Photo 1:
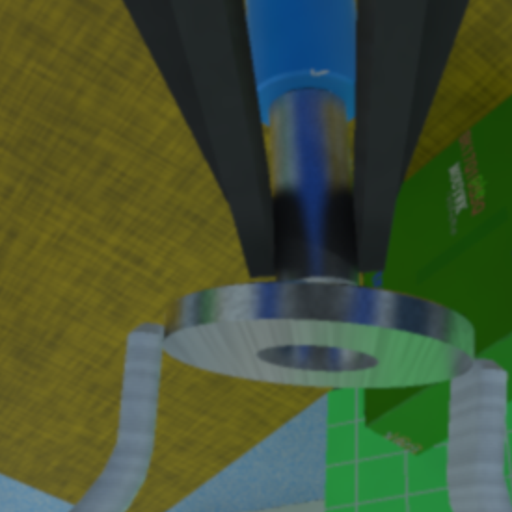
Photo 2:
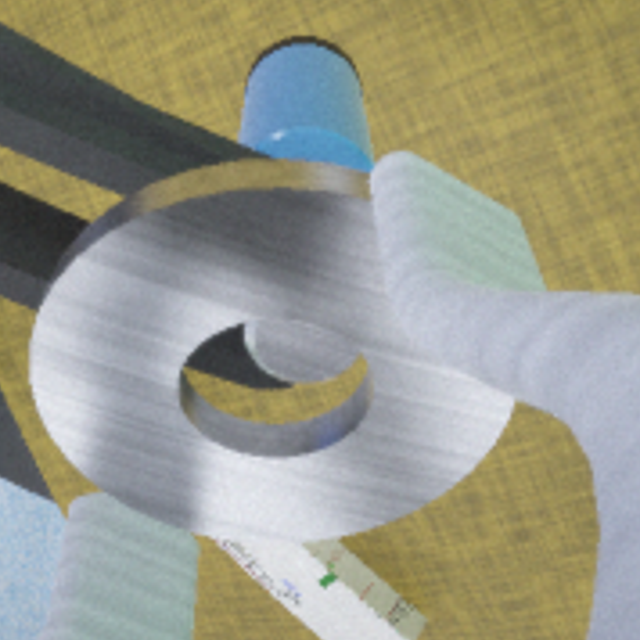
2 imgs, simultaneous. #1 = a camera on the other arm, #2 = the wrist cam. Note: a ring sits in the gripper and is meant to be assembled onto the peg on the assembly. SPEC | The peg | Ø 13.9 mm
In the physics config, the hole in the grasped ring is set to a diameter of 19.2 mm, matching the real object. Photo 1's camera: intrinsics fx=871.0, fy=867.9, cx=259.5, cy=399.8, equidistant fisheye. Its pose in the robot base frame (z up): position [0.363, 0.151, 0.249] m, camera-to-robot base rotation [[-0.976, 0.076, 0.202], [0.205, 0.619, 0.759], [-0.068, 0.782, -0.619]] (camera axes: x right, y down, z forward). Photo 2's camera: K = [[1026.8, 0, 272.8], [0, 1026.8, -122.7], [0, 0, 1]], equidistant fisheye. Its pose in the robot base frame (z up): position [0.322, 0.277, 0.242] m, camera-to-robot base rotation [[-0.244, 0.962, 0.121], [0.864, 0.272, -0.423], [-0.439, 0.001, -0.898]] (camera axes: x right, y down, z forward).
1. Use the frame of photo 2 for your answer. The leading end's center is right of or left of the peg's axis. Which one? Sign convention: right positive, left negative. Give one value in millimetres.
-3
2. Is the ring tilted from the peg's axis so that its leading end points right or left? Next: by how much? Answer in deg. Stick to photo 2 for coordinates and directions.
Left, 1°
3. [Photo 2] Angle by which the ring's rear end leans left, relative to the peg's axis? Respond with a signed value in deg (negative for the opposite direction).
-1
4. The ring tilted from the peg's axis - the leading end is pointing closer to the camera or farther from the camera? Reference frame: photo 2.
Closer
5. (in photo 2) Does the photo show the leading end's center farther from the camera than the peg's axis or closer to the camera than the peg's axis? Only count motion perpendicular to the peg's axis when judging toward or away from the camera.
Closer
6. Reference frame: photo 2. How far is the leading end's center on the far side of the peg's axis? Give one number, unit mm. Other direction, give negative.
-1
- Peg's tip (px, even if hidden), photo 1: (318, 298)
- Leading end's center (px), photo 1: (319, 326)
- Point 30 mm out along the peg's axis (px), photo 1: (326, 480)
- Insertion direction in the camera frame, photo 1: [-0.03, -0.97, 0.23]
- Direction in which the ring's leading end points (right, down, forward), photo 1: [0.07, -0.99, 0.16]
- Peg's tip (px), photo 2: (308, 338)
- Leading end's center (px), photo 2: (275, 358)
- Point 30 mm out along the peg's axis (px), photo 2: (311, 523)
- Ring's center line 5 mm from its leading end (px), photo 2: (275, 390)
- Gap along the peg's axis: 6 mm
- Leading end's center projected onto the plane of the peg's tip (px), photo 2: (276, 328)
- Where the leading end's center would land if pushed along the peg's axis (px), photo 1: (317, 290)
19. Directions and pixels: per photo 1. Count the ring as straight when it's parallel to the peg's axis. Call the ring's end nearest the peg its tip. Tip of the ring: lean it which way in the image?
Left
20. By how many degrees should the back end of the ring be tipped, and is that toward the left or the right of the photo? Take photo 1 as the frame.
6°, toward the right.
